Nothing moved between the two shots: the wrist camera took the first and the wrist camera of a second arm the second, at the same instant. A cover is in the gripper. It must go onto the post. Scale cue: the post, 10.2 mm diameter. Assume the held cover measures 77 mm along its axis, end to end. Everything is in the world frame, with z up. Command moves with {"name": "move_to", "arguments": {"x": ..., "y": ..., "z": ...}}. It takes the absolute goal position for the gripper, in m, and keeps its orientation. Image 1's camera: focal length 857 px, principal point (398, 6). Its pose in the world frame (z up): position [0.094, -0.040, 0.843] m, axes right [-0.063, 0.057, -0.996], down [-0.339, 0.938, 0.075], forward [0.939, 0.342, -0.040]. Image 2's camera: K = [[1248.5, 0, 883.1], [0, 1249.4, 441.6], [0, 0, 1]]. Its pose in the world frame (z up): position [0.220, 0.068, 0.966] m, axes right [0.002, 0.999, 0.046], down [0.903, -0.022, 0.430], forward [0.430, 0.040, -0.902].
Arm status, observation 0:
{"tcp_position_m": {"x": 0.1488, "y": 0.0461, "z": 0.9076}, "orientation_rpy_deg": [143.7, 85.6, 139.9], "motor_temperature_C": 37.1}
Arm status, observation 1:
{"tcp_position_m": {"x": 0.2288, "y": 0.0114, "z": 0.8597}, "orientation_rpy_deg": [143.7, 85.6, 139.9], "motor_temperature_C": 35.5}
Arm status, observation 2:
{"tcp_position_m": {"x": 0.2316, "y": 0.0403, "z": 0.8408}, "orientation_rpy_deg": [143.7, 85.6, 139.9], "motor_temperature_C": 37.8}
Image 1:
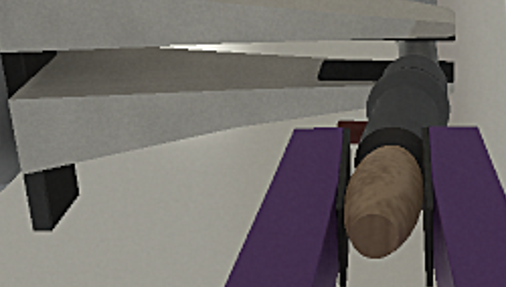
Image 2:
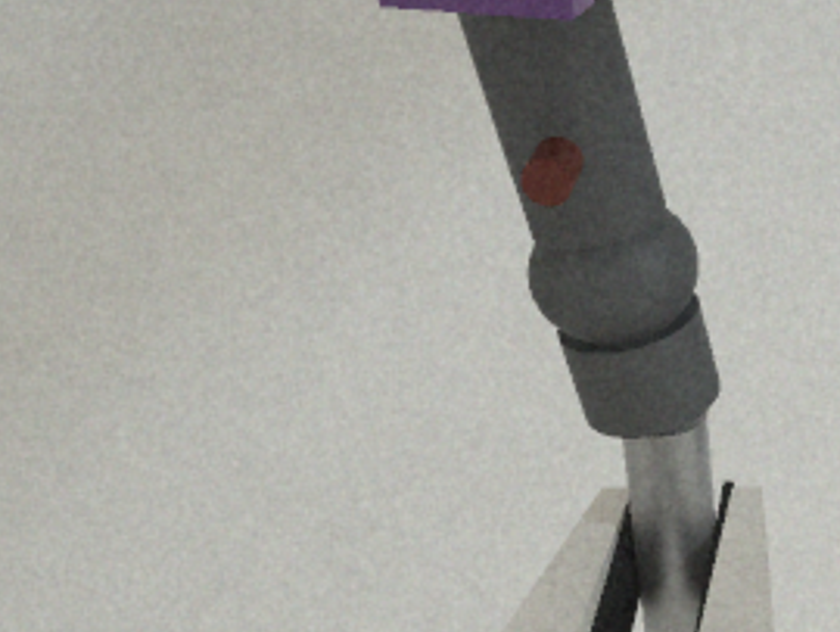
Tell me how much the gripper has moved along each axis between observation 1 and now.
{"x": 0.0028, "y": 0.0289, "z": -0.0189}
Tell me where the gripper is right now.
{"x": 0.2316, "y": 0.0403, "z": 0.8408}
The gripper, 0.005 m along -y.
{"name": "move_to", "arguments": {"x": 0.2316, "y": 0.0353, "z": 0.8408}}
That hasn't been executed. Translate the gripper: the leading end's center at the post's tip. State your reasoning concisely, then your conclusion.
Now at {"x": 0.2316, "y": 0.0403, "z": 0.8408}
Move by {"x": 0.0027, "y": 0.0008, "z": -0.0015}
x: 0.2316 + 0.0027 = 0.2343
y: 0.0403 + 0.0008 = 0.0411
z: 0.8408 - 0.0015 = 0.8393
=> {"name": "move_to", "arguments": {"x": 0.2343, "y": 0.0411, "z": 0.8393}}
